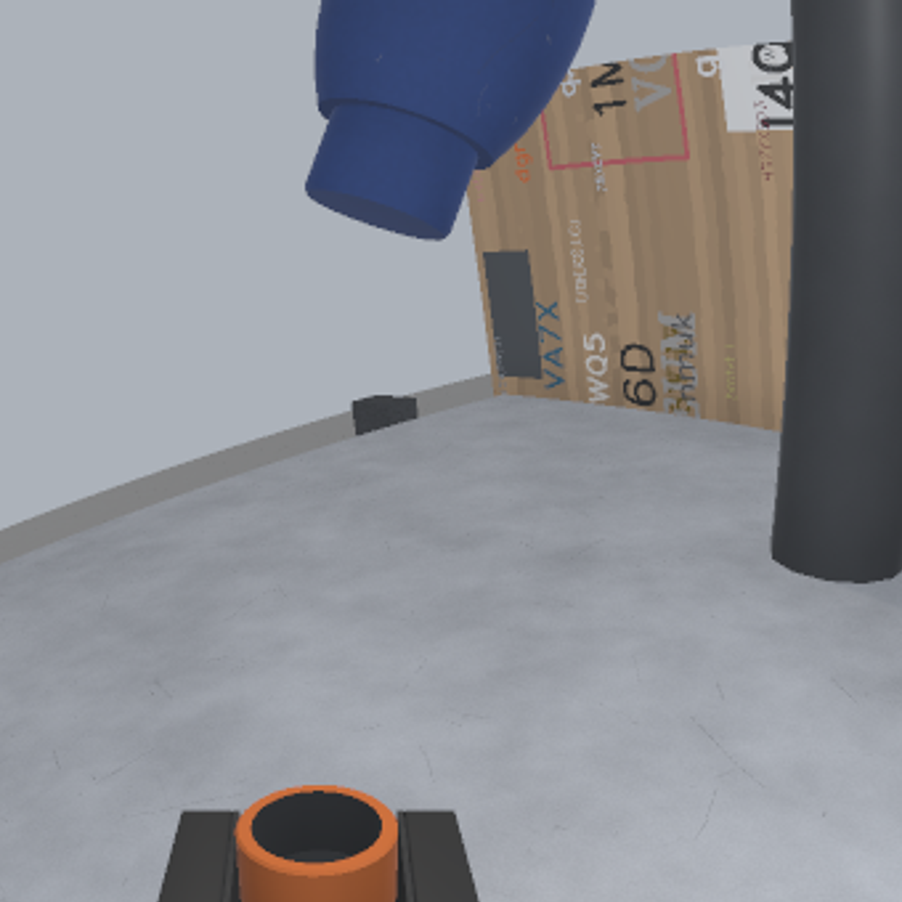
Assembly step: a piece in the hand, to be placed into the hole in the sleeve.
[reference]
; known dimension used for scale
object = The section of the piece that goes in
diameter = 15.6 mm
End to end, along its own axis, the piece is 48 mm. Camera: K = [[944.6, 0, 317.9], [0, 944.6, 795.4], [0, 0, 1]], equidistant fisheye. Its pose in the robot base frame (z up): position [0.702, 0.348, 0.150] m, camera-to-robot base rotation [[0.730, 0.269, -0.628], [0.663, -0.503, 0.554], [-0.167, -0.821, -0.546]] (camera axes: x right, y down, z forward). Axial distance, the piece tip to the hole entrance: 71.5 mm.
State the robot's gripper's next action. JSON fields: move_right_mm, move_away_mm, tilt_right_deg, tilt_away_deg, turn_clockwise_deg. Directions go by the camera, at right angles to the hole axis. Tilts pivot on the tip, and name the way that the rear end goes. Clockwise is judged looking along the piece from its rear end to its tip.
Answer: {"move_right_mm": -7.4, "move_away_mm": -3.0, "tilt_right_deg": -20, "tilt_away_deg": -6, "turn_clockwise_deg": 0}
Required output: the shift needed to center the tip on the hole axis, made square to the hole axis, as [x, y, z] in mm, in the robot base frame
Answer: [-3.5, -7.0, 1.2]
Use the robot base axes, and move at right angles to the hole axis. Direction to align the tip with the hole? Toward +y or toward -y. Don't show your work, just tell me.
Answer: -y
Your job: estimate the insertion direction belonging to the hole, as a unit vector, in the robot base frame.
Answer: [-0.08, -0.13, -0.99]
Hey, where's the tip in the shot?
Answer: (375, 215)
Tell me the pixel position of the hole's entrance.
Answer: (316, 825)
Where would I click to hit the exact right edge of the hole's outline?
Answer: (382, 824)
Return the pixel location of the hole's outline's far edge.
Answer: (318, 791)
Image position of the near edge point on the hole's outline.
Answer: (314, 863)
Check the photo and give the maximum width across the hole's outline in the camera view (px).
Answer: 131
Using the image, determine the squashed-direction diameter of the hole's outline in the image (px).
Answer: 72
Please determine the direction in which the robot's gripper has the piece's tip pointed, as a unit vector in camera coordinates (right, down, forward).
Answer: [-0.32, 0.85, 0.41]
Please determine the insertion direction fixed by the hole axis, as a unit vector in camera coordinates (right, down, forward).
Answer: [0.02, 0.85, 0.52]
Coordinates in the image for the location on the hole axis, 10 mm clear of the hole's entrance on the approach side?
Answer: (314, 755)
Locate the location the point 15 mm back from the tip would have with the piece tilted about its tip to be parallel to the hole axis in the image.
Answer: (373, 78)
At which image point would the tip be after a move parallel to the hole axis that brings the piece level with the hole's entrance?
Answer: (374, 812)
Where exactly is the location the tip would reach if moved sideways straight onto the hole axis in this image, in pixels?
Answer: (301, 214)
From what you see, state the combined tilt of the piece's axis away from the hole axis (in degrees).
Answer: 20
